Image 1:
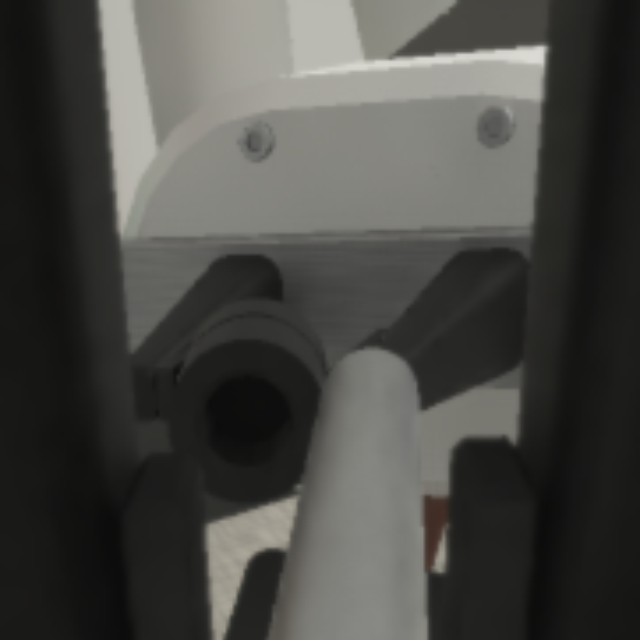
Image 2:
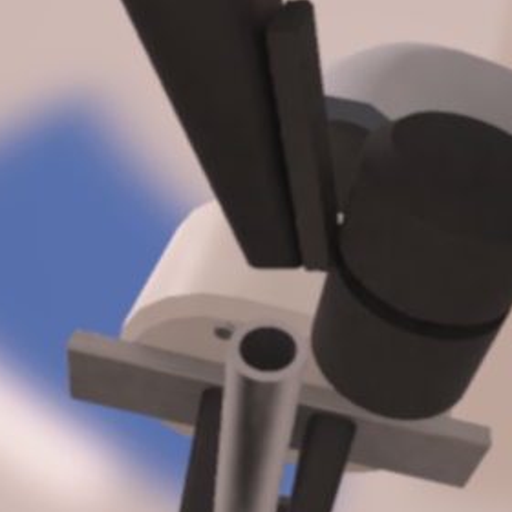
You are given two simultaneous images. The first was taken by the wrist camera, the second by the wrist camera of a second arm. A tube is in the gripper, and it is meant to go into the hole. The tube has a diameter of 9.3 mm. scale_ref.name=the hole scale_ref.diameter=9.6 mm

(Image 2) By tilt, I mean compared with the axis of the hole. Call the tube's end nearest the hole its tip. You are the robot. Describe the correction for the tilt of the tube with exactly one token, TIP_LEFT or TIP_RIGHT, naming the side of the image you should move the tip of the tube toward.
TIP_RIGHT

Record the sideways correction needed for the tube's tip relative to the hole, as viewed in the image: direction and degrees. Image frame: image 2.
Right, 3°

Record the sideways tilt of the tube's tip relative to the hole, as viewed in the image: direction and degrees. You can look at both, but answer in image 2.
Left, 3°

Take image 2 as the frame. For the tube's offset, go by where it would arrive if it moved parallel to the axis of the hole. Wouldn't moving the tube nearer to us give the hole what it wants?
Yes

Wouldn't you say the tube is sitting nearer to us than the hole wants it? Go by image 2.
No

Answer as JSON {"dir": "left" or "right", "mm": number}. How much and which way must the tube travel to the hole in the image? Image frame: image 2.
{"dir": "right", "mm": 12.9}
